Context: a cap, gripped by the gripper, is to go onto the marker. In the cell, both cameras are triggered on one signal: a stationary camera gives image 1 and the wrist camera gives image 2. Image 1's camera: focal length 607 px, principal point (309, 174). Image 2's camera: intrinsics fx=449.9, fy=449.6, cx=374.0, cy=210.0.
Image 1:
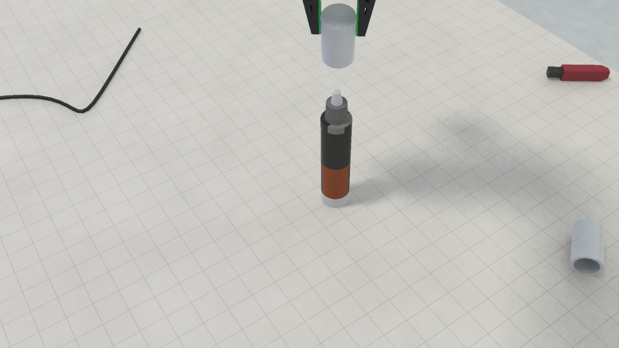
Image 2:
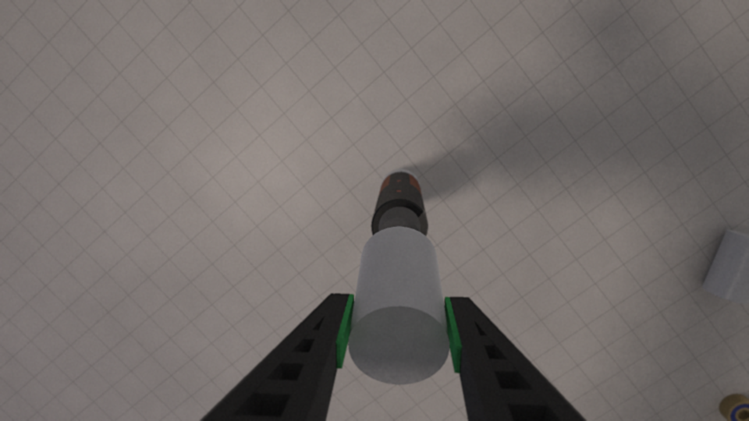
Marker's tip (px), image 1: (336, 91)
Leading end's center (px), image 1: (338, 56)
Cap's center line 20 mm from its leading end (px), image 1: (338, 32)
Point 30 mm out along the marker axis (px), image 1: (337, 52)
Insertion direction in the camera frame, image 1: [0.02, 0.67, 0.74]
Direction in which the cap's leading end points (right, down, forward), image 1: [0.03, 0.50, 0.86]
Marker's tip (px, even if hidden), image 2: (399, 244)
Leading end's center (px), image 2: (398, 259)
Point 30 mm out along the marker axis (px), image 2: (398, 279)
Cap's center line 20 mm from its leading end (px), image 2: (398, 306)
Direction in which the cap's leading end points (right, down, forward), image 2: [0.05, -0.43, 0.90]
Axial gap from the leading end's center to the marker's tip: 25.1 mm
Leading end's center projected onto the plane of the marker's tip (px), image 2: (399, 234)
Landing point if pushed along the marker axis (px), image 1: (337, 88)
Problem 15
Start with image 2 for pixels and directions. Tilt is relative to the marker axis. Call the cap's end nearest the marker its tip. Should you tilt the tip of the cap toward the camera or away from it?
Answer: away
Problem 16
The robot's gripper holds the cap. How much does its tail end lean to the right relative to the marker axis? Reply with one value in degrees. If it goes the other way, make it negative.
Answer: +1
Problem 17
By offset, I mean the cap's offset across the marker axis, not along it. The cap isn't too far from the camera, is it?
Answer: No, it isn't.
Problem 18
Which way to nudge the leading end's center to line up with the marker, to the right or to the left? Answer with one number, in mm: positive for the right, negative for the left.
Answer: -0.1
